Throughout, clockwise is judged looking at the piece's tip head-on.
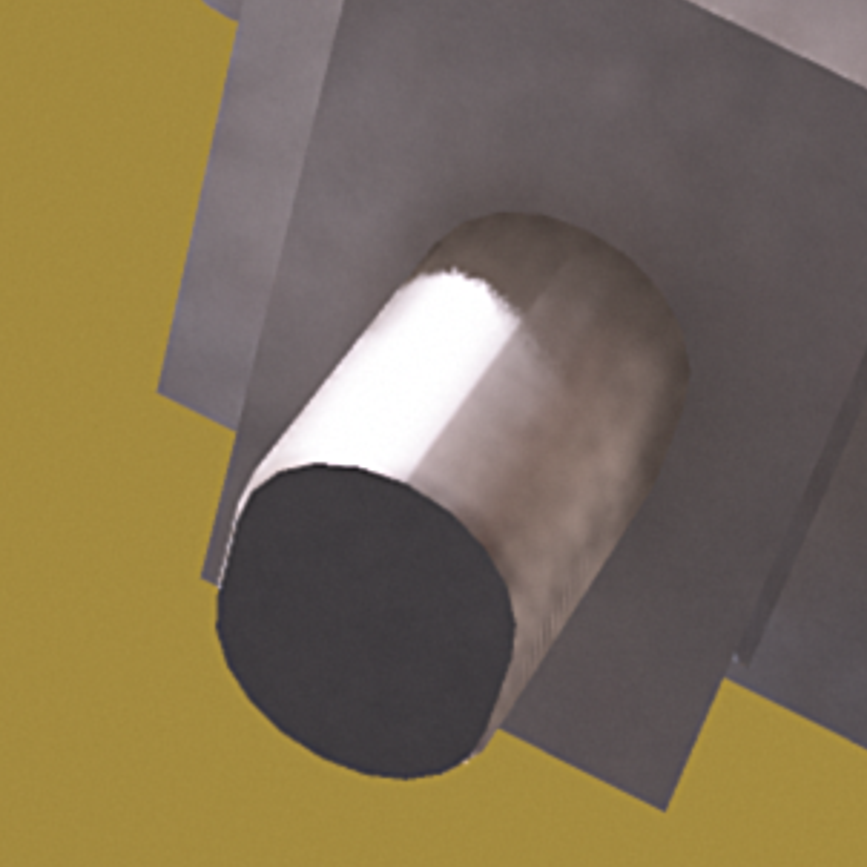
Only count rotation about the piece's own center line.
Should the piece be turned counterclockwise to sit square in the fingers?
no
